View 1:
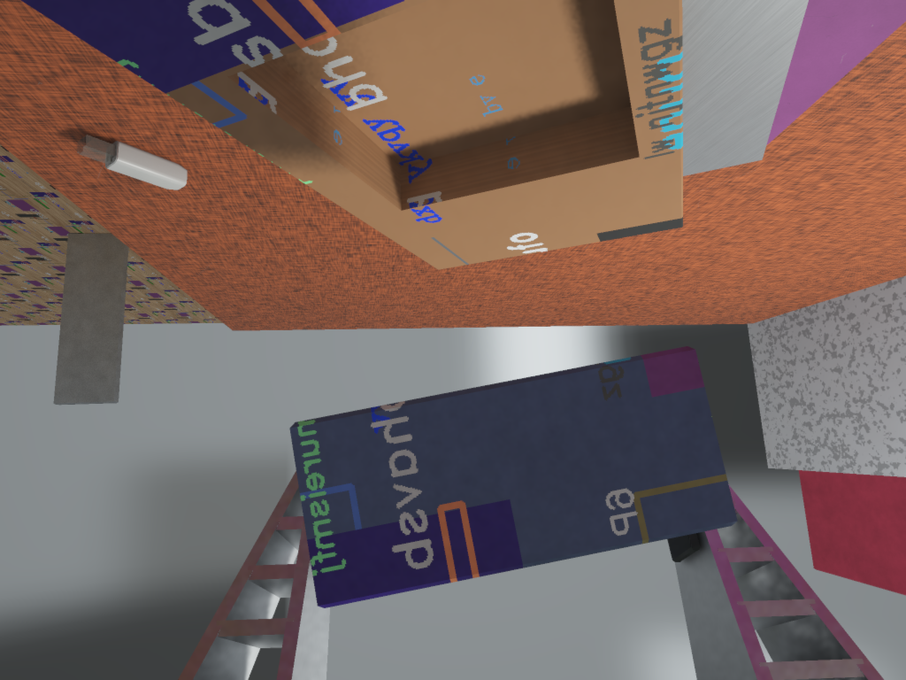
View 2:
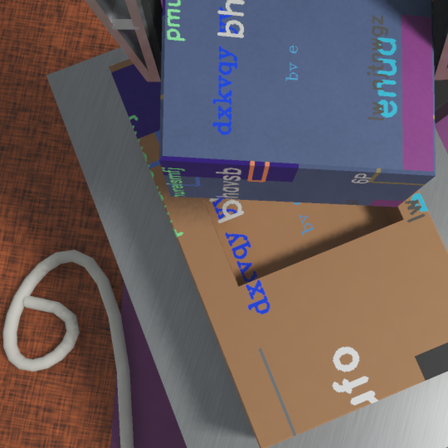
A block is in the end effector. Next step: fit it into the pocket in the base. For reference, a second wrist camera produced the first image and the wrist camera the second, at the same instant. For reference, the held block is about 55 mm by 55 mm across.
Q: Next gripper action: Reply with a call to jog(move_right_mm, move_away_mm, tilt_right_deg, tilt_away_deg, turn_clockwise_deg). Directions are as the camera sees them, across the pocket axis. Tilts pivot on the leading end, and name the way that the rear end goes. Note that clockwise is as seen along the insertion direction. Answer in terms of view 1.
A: jog(-0.5, -1.7, -8, -4, -22)
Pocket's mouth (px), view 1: (465, 123)
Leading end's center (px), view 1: (482, 389)
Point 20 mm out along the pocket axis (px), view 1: (470, 218)
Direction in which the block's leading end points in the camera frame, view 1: [-0.19, -0.98, 0.11]
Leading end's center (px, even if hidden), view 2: (287, 92)
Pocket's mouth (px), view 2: (287, 173)
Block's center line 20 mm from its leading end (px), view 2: (300, 43)
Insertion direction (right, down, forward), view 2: [0.00, 0.13, 0.99]
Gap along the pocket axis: 0.052 m
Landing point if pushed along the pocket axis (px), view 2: (289, 178)
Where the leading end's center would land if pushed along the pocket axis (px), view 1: (468, 127)
